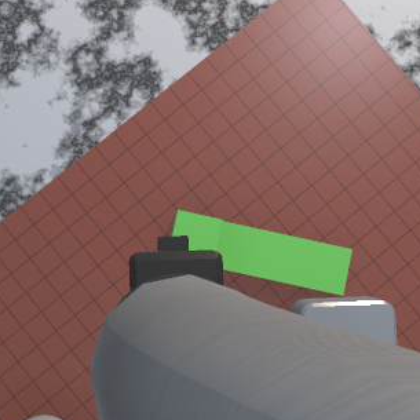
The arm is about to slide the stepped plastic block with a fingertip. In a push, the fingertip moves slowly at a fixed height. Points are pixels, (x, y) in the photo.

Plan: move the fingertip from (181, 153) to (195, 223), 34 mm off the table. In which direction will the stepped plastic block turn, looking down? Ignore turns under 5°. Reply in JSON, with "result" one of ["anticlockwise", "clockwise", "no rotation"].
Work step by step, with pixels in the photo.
In the photo, it goes mostly down.
The center of mass is at (232, 247).
The push's line passes left of the center of mass.
Pushing down, left of the center of mass, turns it counterclockwise.
Answer: {"result": "anticlockwise"}
